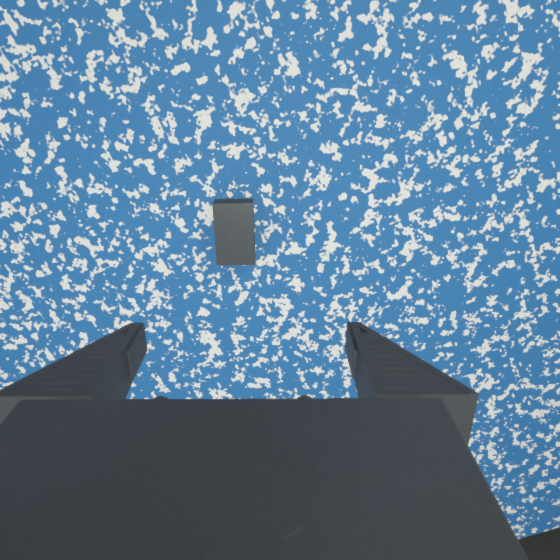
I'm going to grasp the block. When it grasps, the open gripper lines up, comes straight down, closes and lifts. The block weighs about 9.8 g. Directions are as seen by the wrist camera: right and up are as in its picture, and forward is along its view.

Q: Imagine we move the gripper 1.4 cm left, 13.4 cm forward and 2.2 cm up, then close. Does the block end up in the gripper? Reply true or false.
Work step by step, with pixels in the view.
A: Open fingertips: (184, 276) and (293, 276)
Their height above the table: 0.5 cm
Way in: clear.
Between the pads: nothing. They close 0.5 cm to the side of it.
Answer: false

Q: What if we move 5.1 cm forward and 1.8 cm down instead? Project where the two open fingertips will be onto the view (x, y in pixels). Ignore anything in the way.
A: (178, 363) and (329, 362)
